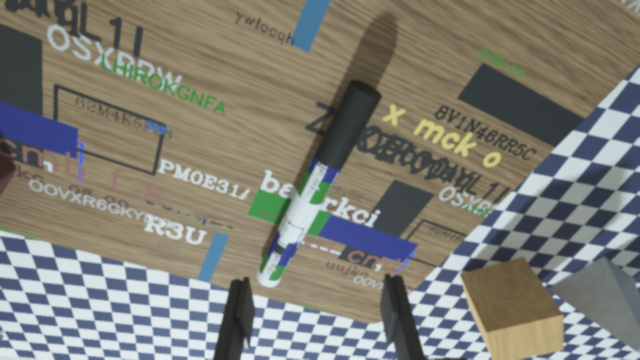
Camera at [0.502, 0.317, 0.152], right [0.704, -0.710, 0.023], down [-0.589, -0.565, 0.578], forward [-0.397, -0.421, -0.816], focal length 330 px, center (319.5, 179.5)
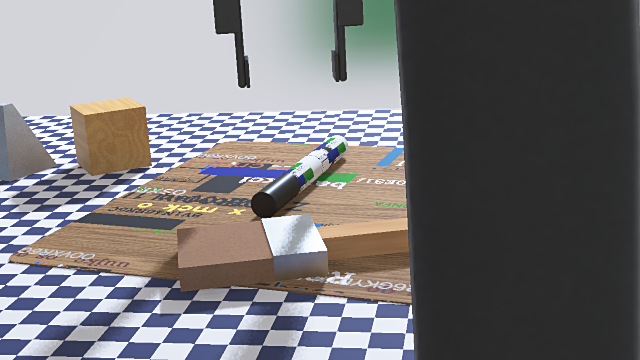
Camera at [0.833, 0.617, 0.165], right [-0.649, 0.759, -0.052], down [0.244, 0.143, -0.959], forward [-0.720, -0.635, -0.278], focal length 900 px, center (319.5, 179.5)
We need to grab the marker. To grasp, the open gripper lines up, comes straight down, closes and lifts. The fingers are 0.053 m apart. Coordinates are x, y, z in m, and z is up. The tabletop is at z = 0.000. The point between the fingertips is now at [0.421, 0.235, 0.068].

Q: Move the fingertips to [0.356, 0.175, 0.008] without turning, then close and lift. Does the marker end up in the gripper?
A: No.
